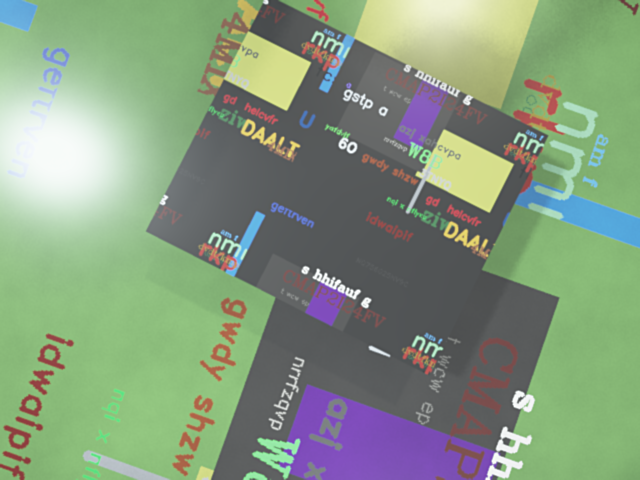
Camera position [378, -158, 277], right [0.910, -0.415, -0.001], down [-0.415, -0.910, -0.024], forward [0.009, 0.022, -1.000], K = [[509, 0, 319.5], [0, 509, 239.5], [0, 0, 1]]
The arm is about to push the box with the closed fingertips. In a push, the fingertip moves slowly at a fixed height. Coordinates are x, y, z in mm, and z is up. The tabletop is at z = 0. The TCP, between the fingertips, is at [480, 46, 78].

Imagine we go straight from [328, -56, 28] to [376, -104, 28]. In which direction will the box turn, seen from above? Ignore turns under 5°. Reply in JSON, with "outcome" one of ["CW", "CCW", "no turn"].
{"outcome": "no turn"}
